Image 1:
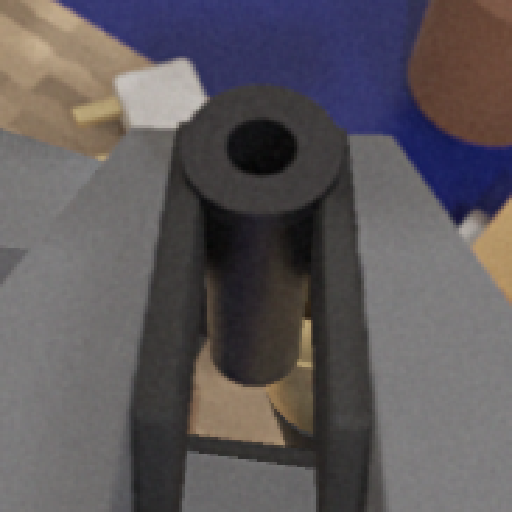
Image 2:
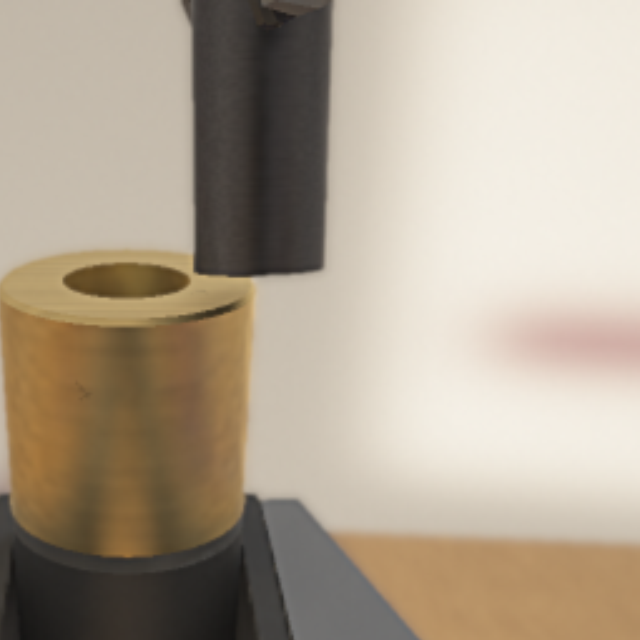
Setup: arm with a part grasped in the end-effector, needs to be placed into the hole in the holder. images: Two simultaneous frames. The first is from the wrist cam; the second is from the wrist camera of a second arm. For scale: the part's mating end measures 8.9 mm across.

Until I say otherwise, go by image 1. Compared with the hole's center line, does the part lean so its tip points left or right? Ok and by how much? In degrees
left, 9.7 degrees
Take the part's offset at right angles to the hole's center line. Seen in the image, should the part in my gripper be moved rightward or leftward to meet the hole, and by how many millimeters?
Rightward, 8.5 mm
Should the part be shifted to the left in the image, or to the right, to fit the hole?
It should be shifted to the right.
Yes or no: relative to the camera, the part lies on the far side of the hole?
No
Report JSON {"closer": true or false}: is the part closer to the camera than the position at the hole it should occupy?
{"closer": true}
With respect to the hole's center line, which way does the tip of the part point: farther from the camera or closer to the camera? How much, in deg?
farther, 2.5 degrees
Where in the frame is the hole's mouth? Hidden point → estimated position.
x=326, y=282
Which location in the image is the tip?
x=254, y=345
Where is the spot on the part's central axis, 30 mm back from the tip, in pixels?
x=261, y=164
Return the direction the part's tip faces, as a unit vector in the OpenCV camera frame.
[-0.04, 0.55, 0.83]
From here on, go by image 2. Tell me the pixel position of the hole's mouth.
x=126, y=279
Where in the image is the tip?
x=259, y=270
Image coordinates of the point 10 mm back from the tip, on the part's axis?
x=260, y=108
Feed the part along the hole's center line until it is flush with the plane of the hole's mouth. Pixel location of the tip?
x=257, y=301
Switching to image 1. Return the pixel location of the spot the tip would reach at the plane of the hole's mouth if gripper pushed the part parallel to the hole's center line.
x=258, y=355
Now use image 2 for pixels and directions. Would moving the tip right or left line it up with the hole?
left
